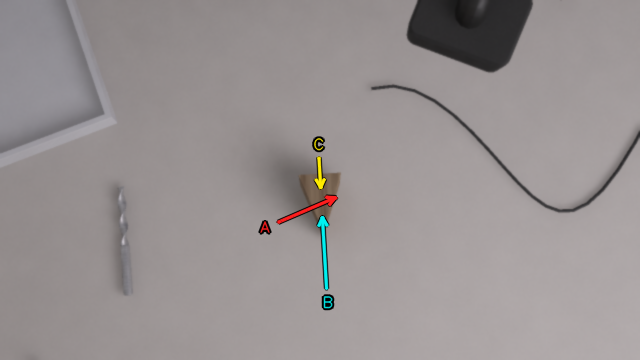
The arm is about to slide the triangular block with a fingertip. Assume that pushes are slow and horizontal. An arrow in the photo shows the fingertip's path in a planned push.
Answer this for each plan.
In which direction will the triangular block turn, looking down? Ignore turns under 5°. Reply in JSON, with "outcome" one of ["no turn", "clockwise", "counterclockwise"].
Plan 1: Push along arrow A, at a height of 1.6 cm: {"outcome": "counterclockwise"}
